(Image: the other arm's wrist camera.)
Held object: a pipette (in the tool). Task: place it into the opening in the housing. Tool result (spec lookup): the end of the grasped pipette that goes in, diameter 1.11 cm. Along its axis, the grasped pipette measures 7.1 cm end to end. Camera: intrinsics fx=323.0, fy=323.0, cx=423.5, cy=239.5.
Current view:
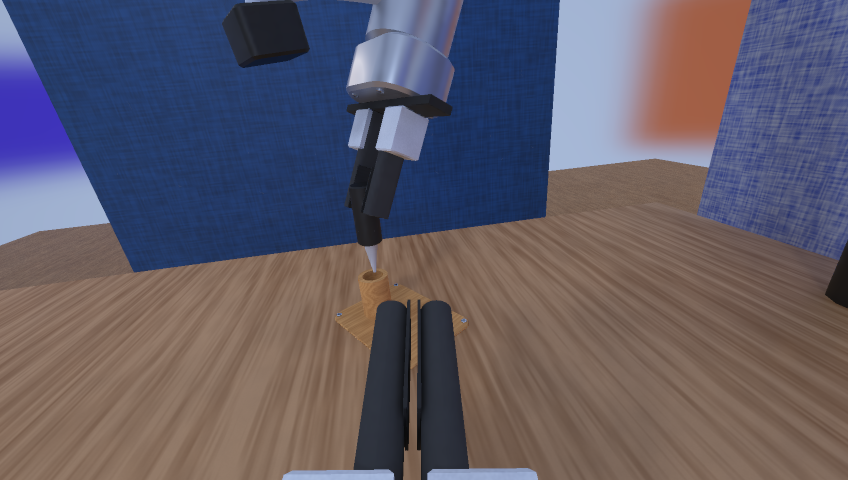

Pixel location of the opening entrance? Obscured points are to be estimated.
(372, 275)
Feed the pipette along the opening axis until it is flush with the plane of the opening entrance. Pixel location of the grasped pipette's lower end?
(375, 277)
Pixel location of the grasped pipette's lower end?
(374, 271)
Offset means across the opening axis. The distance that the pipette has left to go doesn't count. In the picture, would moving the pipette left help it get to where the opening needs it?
Yes
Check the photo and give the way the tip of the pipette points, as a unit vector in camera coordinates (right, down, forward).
[0.08, 0.92, 0.38]
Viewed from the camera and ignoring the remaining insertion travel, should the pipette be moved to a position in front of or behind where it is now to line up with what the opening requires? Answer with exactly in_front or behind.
behind
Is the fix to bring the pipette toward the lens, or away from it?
Away from the lens, 5 mm.
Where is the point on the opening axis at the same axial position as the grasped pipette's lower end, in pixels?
(371, 269)
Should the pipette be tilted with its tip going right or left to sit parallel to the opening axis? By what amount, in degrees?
0 degrees
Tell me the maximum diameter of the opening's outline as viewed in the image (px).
21 px
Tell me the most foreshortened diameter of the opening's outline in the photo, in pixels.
10 px
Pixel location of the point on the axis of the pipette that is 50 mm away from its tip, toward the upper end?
(365, 212)
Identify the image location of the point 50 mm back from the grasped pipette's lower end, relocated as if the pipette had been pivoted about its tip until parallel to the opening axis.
(365, 212)
